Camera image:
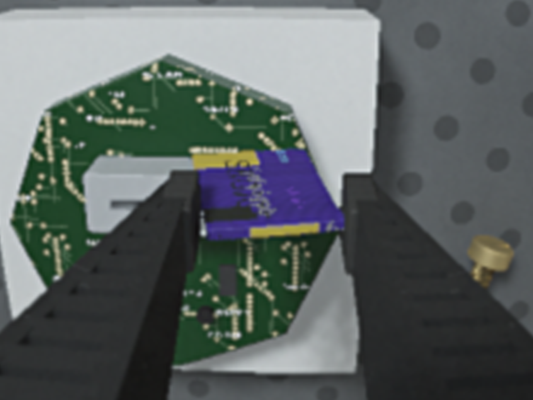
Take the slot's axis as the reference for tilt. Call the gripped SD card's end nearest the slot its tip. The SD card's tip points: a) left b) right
a
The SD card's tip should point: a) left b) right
b
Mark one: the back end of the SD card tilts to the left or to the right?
right
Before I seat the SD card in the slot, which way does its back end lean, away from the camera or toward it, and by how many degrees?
Away from the camera, by 2 degrees.
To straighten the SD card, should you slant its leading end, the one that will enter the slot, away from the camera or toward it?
away
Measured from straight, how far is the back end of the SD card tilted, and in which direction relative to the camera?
2°, away from the camera
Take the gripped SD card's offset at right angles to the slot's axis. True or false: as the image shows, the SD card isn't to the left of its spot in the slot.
True
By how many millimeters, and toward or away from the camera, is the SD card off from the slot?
23.5 mm toward the camera.
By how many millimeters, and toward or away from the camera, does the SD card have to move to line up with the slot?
23.5 mm away from the camera.
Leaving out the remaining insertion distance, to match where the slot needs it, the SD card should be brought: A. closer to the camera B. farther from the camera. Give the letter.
B
